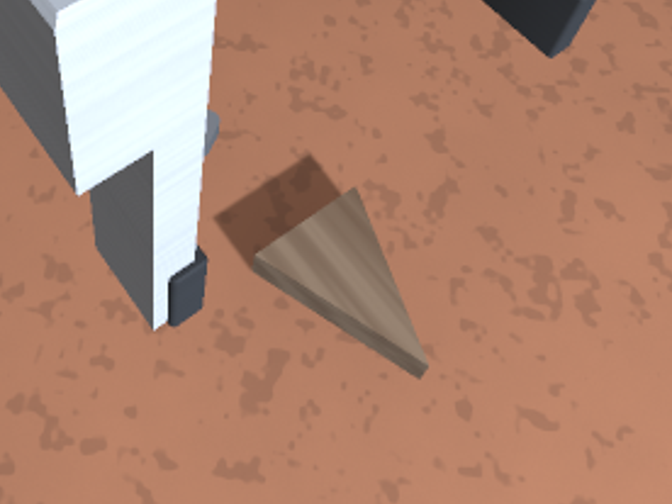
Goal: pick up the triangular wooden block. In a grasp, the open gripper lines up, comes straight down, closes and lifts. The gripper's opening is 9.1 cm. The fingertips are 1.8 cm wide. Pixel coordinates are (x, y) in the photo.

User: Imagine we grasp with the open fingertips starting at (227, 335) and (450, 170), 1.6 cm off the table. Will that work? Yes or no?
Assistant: No
